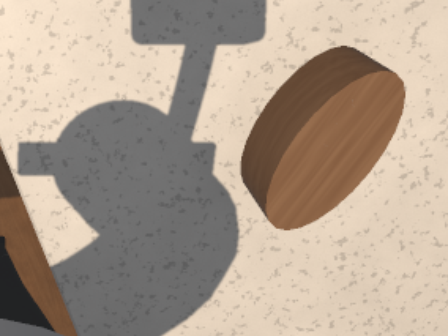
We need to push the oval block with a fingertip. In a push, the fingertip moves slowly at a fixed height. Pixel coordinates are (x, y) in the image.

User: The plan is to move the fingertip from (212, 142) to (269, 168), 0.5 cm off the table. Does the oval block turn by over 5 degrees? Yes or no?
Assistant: Yes
